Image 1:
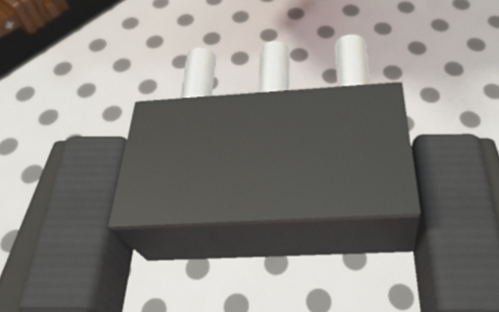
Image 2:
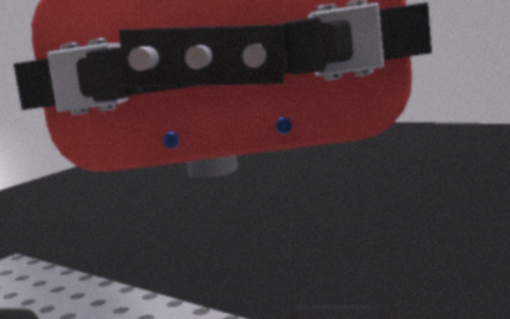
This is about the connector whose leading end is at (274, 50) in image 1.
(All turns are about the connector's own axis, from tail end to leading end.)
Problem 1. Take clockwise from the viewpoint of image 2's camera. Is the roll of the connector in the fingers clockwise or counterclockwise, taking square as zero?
clockwise
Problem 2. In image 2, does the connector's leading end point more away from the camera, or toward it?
toward
